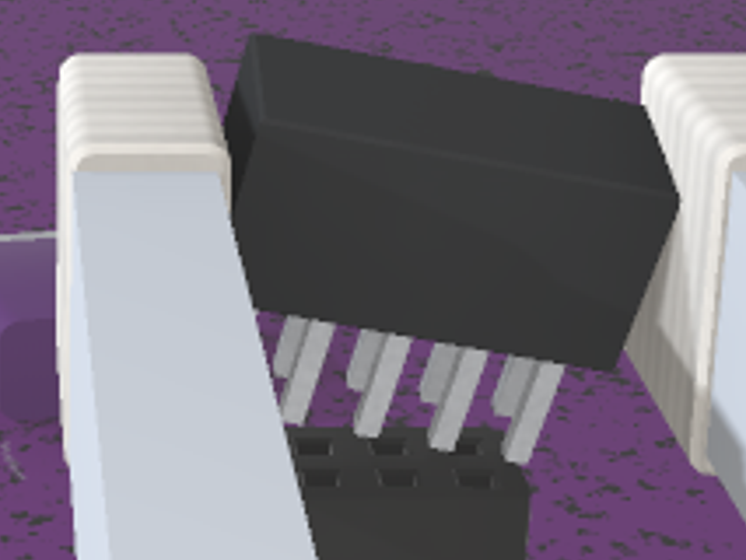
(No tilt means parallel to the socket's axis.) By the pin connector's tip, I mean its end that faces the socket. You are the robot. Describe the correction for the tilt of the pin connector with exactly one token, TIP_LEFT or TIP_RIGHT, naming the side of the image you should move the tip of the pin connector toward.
TIP_RIGHT
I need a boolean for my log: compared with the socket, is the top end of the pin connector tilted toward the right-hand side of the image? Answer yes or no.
yes
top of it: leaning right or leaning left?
right
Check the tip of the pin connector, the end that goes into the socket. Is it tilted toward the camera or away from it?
Away from it
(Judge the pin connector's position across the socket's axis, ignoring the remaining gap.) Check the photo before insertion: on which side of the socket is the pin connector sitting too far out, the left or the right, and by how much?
The right, 2.7 mm
